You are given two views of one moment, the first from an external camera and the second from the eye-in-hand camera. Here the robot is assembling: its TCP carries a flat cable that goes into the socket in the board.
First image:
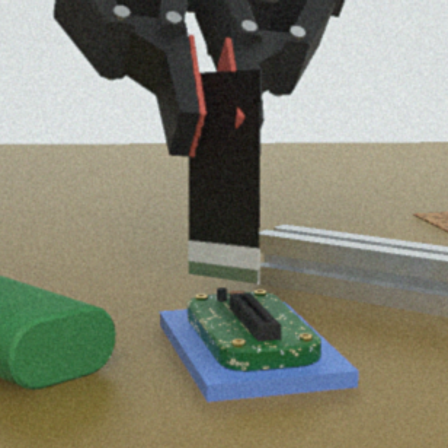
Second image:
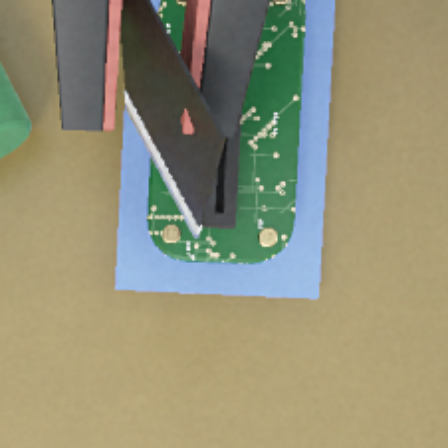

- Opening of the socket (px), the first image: (253, 307)
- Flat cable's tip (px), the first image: (222, 278)
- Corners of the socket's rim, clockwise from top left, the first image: (239, 295), (244, 294), (269, 321), (264, 321)
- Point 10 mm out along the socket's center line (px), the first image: (253, 275)
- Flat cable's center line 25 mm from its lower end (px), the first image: (223, 192)
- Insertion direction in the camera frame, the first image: [0.00, 0.95, 0.31]
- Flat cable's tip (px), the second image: (161, 172)
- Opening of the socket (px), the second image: (222, 139)
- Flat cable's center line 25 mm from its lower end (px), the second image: (164, 129)
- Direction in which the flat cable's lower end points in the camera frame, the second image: [0.09, 0.10, 0.99]
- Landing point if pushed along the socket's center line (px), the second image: (163, 182)
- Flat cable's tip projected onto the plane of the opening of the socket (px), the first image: (223, 319)
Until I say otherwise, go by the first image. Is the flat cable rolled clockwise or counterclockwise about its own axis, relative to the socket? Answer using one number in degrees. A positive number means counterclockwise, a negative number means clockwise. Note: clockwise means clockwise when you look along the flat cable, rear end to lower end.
30
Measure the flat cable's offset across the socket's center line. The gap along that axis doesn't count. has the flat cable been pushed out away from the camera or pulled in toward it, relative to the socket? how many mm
pulled in toward the camera, 11.8 mm
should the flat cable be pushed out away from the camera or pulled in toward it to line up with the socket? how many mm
pushed out away from the camera, 11.8 mm
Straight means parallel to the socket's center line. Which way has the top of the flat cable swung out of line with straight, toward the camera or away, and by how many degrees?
Away from the camera, 7°
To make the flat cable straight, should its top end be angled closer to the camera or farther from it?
It should be angled closer to the camera.
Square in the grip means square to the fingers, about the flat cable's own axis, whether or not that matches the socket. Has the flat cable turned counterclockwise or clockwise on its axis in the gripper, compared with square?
Counterclockwise
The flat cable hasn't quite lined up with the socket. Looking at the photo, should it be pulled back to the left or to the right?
It should be pulled back to the right.
